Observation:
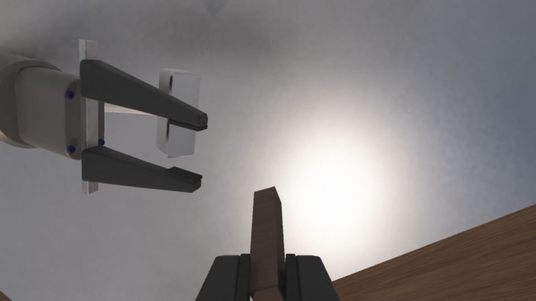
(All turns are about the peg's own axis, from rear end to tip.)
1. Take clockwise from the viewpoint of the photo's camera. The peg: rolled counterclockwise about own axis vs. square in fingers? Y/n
yes
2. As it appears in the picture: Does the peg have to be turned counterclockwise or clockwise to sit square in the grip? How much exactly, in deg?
19.1° clockwise
